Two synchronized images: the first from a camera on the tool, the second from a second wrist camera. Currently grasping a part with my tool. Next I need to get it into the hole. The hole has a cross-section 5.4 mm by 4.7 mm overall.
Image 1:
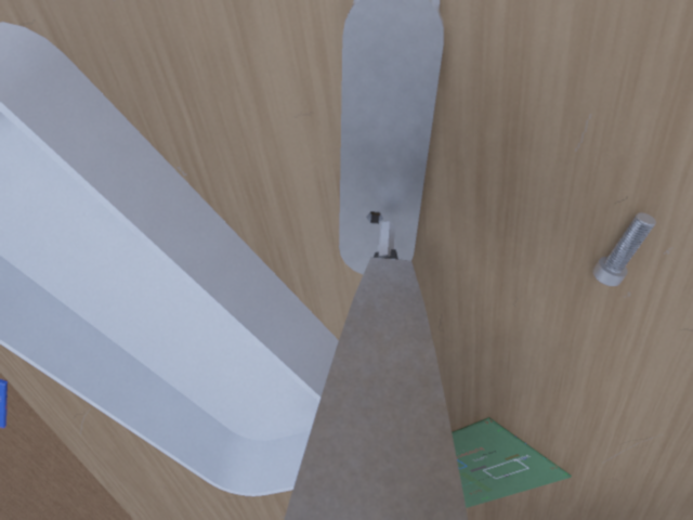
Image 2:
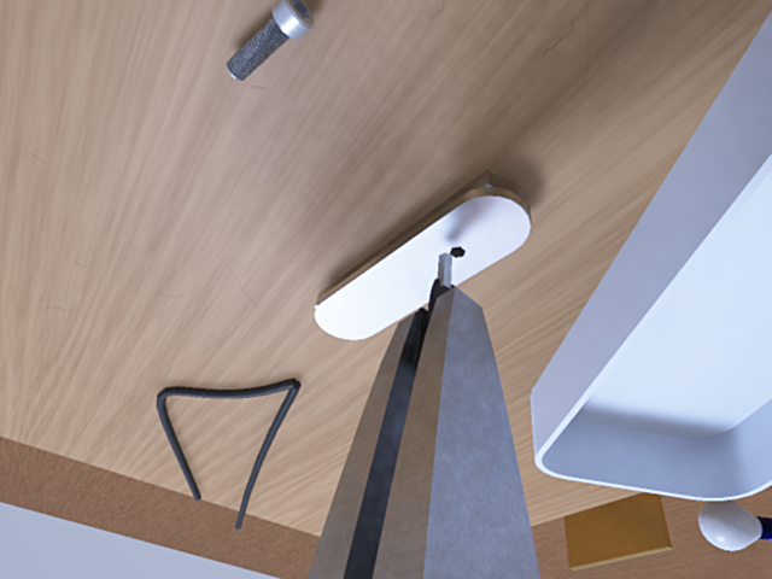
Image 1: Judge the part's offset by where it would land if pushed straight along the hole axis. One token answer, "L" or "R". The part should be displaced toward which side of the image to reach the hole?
L

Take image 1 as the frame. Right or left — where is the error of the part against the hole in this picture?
Right

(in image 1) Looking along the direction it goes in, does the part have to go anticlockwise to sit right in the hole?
No

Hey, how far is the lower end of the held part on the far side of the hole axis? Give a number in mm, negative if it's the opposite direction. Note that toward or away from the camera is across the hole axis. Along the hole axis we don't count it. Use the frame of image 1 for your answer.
-1.1

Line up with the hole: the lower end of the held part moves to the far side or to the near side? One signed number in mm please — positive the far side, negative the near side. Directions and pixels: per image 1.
1.1
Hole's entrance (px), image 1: (374, 217)
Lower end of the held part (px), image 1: (387, 226)
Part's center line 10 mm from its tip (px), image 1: (386, 249)
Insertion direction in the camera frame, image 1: [0.13, -0.67, 0.73]
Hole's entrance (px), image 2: (457, 252)
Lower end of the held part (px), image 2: (445, 257)
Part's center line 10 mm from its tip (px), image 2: (444, 280)
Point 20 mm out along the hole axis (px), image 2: (455, 300)
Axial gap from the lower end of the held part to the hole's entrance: 5.0 mm
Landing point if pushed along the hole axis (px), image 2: (446, 246)
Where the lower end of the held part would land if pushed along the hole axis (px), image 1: (388, 216)
